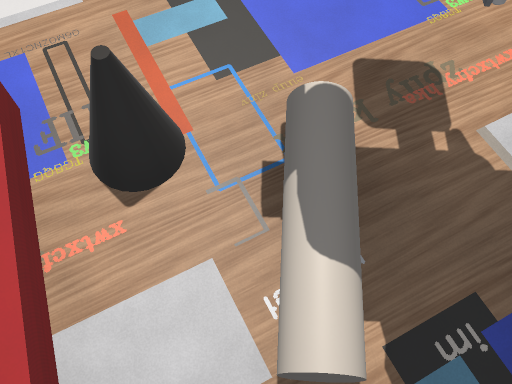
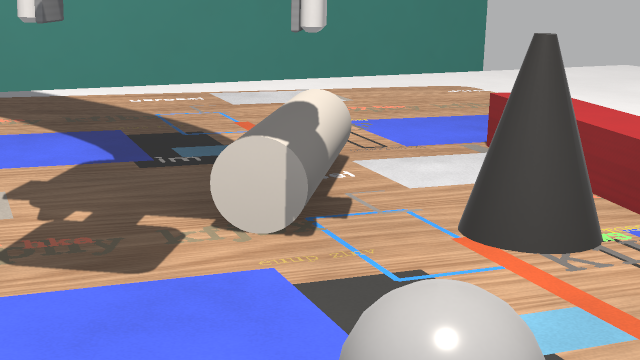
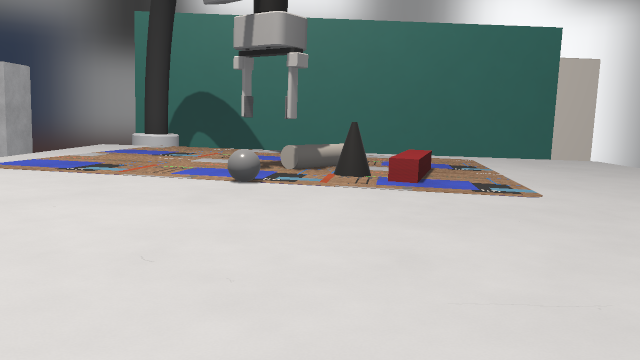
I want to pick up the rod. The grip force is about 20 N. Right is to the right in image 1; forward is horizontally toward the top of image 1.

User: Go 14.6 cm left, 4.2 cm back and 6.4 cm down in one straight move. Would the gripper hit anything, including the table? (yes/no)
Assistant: yes
